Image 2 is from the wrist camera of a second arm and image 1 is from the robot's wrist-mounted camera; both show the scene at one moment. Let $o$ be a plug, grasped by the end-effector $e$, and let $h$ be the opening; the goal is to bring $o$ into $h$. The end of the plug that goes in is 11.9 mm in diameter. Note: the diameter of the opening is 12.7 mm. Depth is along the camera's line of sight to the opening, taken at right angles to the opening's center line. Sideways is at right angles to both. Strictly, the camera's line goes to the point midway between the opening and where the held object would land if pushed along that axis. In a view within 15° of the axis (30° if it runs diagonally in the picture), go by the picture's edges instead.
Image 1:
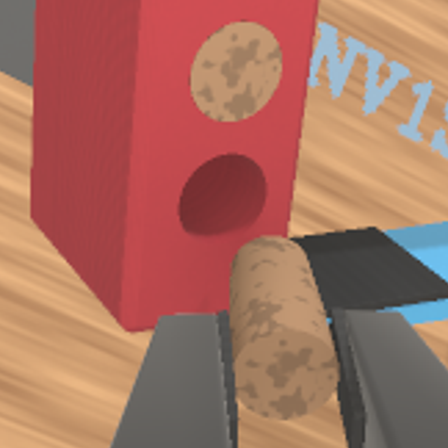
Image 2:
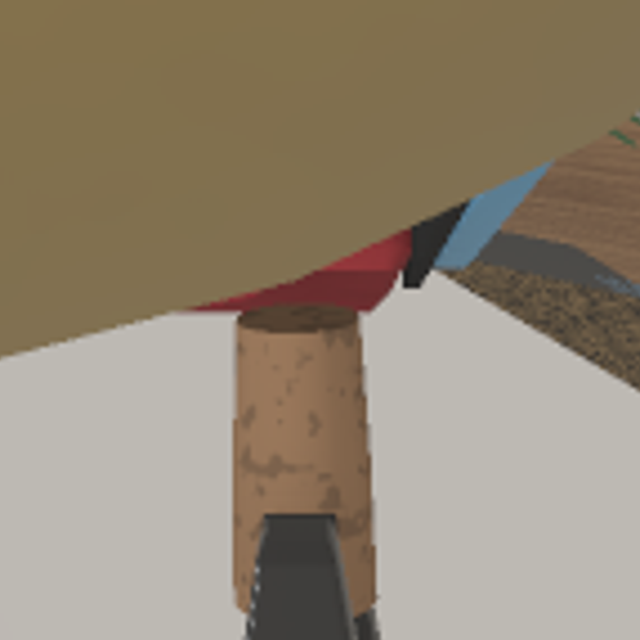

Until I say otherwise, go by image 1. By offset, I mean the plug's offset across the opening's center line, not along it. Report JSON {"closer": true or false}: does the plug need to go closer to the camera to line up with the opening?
{"closer": true}
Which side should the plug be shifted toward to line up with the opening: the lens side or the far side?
the lens side
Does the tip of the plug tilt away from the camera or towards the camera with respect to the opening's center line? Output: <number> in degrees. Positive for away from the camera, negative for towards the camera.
+16.7
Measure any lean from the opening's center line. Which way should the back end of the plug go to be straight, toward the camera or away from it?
Away from the camera, by 16.7°.
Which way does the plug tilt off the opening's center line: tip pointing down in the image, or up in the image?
Up
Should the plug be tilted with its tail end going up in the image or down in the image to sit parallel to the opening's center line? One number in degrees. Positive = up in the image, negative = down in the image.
+17.6
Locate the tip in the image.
[269, 271]
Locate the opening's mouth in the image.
[223, 200]
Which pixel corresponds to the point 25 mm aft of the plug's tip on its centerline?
[285, 375]
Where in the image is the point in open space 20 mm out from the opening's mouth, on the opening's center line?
[299, 267]
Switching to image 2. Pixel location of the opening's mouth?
[187, 291]
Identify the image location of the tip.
[297, 318]
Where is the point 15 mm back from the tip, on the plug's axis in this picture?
[302, 488]
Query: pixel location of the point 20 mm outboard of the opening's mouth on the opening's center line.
[187, 521]
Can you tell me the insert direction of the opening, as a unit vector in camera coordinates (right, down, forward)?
[0.00, -0.99, 0.11]
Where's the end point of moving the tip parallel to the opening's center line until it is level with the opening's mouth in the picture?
[297, 277]
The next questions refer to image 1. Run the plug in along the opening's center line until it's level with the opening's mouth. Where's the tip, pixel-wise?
[257, 259]
